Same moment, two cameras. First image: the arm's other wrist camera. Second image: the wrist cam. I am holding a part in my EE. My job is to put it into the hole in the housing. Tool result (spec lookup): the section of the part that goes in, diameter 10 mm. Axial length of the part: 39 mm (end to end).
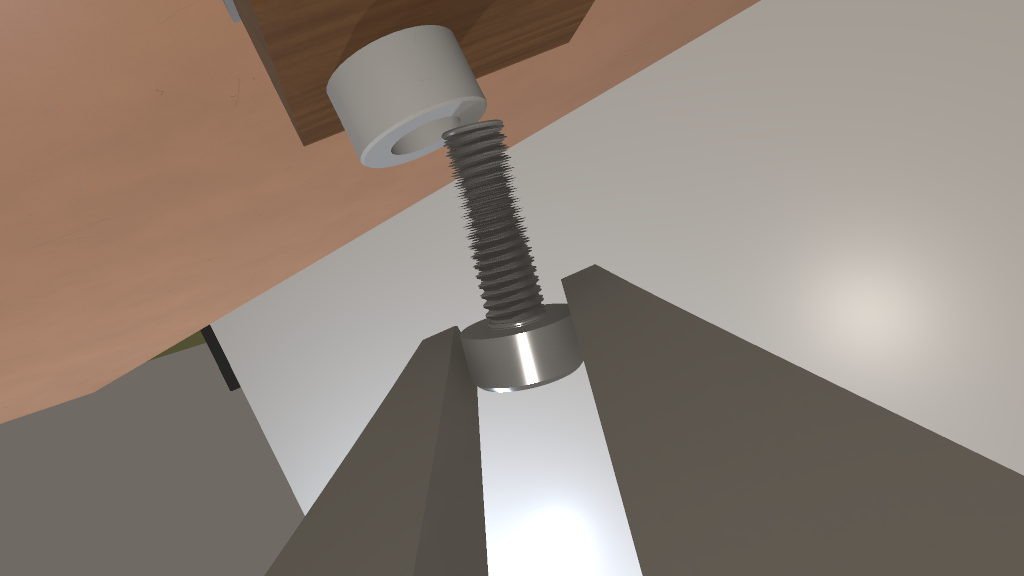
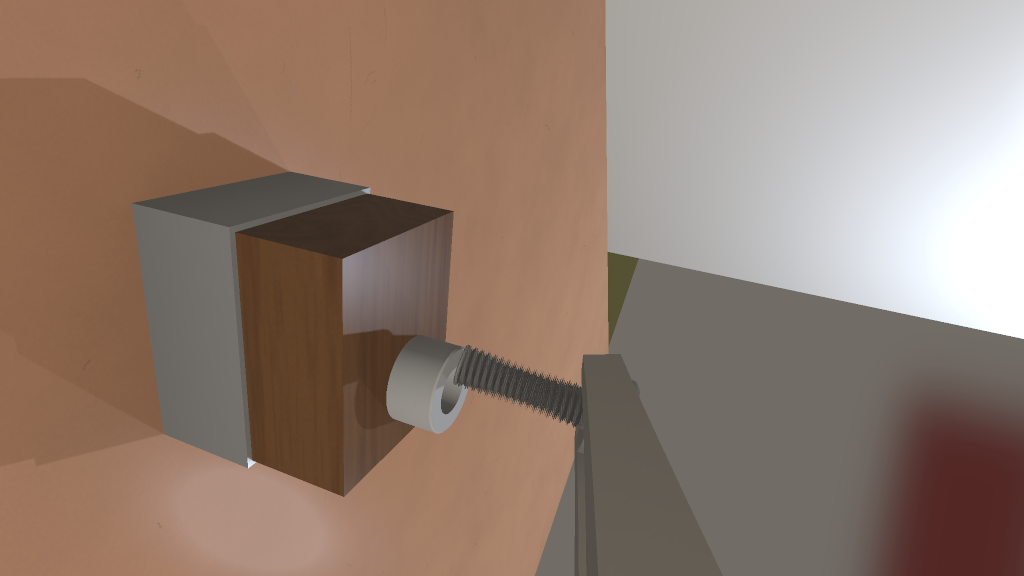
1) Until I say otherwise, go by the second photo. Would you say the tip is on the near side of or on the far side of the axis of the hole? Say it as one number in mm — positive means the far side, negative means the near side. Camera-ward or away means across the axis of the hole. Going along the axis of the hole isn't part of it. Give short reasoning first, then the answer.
The second photo: tip at [460, 364], hole at [452, 390]
The first photo: tip at [471, 127], hole at [426, 136]
Let g be the gap along the axis, d the offset away from the second photo's camera, and s the offset downward in the second photo
s ≈ -6.2 mm
In the second photo it looks -0.1 mm out along the axis: 0.93 g + 0.36 d + 0.01 s = -0.1
In the first photo it looks 6.8 mm across the axis (right is positive): -0.72 d - 0.7 s = 6.8
Solving: g = 1.3 mm, d = -3.4 mm
=> -3.4

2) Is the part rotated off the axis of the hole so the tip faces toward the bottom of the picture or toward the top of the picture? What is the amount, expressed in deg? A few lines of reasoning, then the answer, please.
Tip at [460, 364]
20 mm back along its center line: [543, 393]
If it were straight, that would be at [542, 388]
The difference has a component of 4.3 px toward the bottom of the picture
At about 4.57 px/mm, that's 4.3 / 4.57 = 0.9 mm
Its rear end leans asin(0.9 / 20) = 3° that way, so its tip points toward the top of the picture
=> 3° up

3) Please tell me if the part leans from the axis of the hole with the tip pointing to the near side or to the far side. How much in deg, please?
15° to the near side

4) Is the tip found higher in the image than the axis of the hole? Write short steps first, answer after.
Tip at [460, 364], hole at [452, 390]
Gap along the axis ≈ 1.3 mm
Pushed straight in, it lands at [455, 362]
Its miss has a component of 27.3 px toward the top of the picture
Scale that way ≈ 4.4 px/mm
Offset = 27.3 / 4.4 = 6.2 mm
=> yes
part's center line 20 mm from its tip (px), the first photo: [502, 254]
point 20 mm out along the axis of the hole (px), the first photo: [485, 256]
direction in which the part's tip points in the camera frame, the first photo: [-0.23, -0.96, -0.15]
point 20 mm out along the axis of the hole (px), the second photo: [532, 415]
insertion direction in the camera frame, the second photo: [-0.92, -0.22, 0.32]
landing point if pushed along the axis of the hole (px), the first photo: [468, 119]
